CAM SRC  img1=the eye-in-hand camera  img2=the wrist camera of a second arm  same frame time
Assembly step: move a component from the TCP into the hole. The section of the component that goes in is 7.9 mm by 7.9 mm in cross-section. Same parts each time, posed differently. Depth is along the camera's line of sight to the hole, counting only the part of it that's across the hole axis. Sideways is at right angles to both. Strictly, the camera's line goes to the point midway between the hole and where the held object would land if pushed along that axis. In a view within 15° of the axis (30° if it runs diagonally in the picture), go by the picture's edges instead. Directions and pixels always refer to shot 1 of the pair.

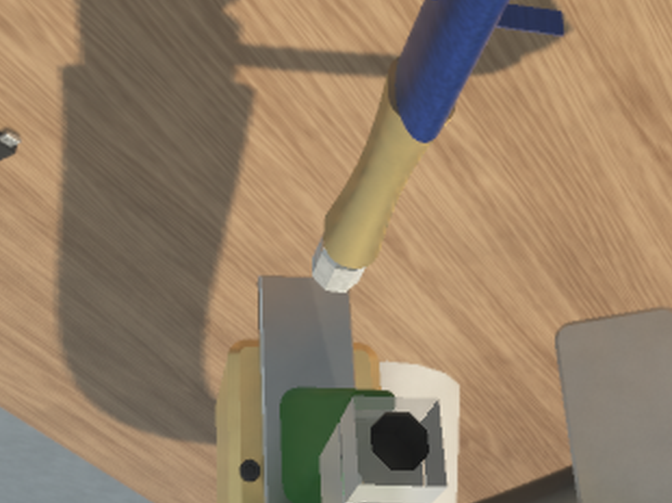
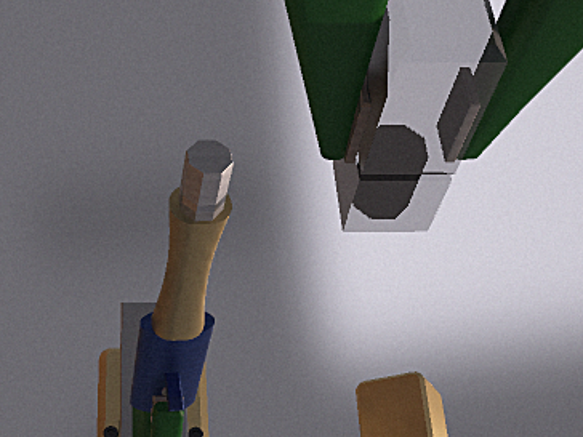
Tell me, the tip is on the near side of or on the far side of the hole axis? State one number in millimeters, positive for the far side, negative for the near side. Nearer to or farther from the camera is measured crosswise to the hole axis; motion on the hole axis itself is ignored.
19.6
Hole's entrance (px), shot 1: (399, 440)

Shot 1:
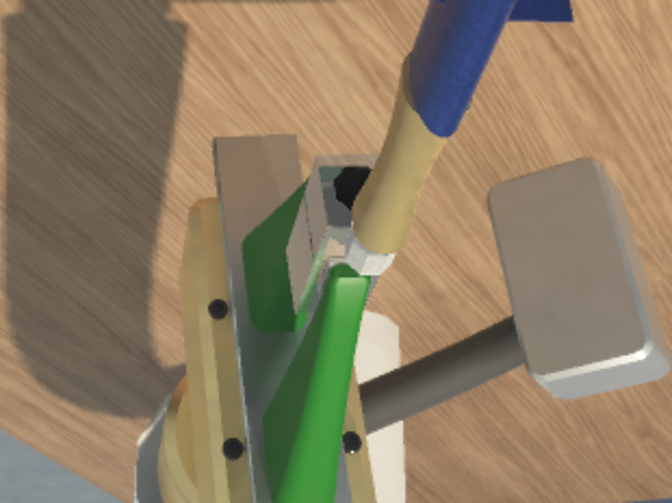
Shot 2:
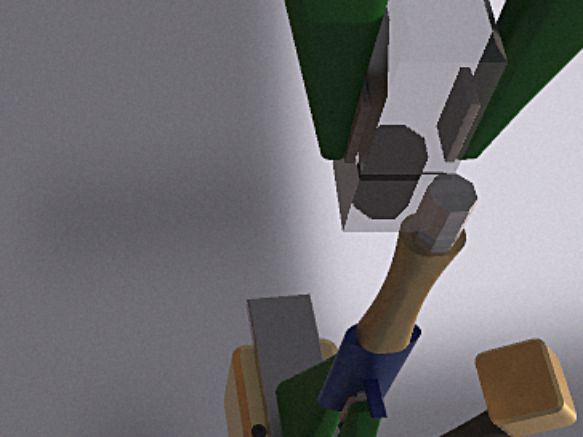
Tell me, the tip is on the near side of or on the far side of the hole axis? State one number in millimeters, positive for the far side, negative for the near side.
-11.4
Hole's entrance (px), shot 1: (360, 188)
